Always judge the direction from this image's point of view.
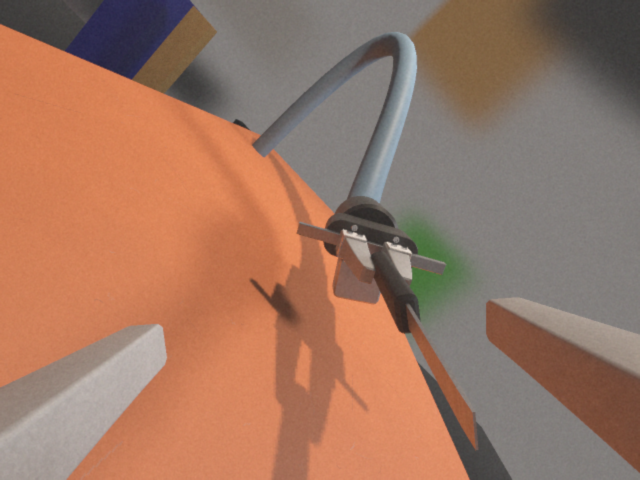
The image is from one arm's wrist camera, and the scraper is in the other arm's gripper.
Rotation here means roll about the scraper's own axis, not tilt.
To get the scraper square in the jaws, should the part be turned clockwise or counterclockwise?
clockwise
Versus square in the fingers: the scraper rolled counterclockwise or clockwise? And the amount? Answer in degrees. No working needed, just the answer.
26.2 degrees counterclockwise
